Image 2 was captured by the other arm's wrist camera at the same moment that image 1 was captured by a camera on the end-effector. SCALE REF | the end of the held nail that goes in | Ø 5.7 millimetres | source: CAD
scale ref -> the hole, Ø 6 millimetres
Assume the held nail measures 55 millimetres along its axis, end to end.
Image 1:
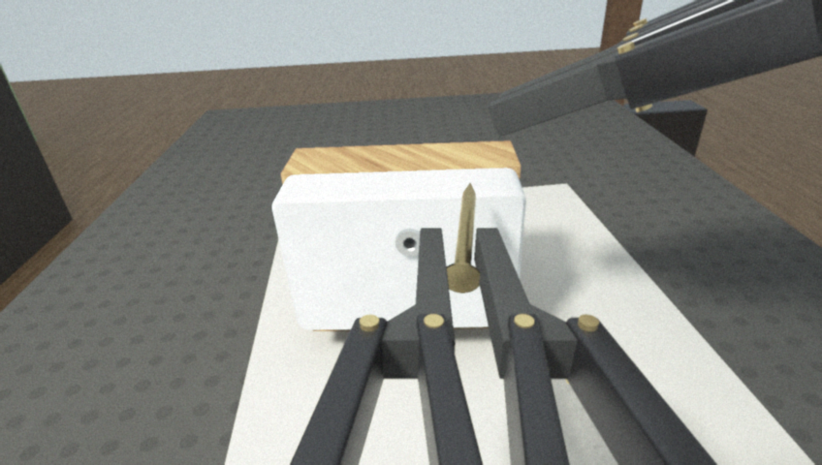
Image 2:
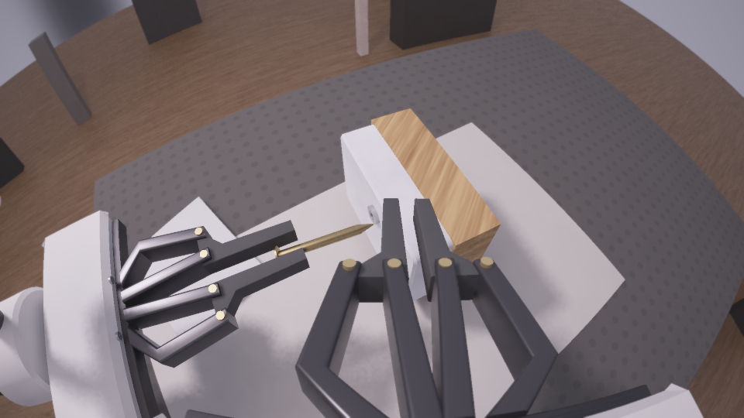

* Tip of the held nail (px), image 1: (470, 183)
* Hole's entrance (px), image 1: (409, 244)
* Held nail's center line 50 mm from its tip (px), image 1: (462, 267)
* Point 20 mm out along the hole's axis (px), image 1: (408, 269)
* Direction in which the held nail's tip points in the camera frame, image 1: [0.14, -0.64, 0.76]
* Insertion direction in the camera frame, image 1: [0.03, -0.53, 0.85]
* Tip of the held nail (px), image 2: (373, 224)
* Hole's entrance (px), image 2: (371, 215)
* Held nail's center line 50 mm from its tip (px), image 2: (287, 253)
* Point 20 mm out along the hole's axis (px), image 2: (344, 226)
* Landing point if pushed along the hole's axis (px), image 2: (390, 217)
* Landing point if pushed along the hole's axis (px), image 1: (468, 172)
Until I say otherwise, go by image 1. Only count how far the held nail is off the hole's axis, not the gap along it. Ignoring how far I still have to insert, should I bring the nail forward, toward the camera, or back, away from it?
I should bring it back.
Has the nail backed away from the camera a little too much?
No
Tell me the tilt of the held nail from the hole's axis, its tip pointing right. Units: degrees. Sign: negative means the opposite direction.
7
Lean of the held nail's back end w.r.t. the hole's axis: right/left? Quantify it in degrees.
Left, 7°
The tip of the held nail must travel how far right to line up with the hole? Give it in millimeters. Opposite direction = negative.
-27
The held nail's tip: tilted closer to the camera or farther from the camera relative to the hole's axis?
Closer
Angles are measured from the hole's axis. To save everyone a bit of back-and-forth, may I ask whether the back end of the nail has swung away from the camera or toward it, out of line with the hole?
Away
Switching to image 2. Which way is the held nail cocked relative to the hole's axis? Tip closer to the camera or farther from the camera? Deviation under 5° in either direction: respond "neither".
Closer
